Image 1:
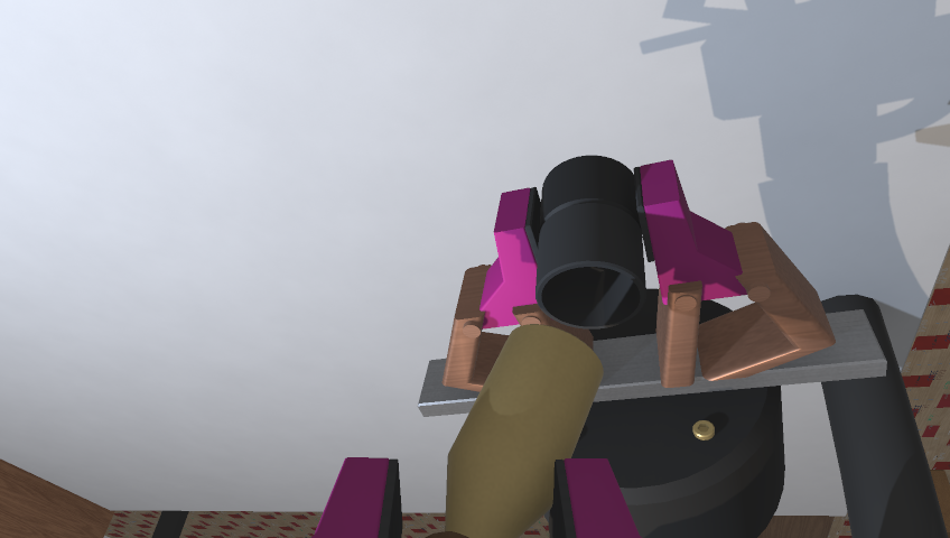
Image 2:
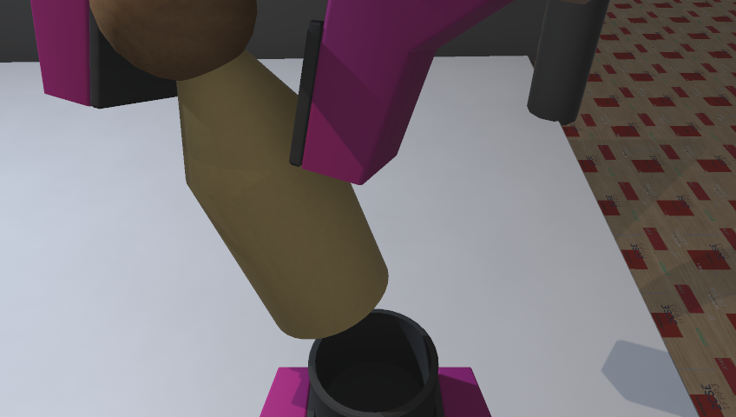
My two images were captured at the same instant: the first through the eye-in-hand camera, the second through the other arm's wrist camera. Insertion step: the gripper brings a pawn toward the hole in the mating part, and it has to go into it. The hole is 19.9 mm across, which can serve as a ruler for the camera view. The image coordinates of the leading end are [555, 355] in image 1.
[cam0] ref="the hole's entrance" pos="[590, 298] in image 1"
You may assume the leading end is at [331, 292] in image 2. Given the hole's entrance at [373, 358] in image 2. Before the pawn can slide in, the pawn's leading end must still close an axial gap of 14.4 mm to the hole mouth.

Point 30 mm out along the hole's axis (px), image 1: [590, 434]
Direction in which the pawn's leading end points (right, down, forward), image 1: [0.42, -0.71, 0.57]
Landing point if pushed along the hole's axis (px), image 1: [557, 296]
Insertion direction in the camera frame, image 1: [0.11, -0.76, 0.64]
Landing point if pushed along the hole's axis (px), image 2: [337, 348]
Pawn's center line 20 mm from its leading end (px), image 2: [277, 189]
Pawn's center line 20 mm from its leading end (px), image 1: [514, 445]
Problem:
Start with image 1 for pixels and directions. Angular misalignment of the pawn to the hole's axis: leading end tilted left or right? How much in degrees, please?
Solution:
Right, 19 degrees
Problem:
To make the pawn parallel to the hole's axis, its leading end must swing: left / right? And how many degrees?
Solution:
Left, 19 degrees
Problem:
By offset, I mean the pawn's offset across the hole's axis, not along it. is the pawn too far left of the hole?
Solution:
yes
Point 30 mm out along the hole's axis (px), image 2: [369, 224]
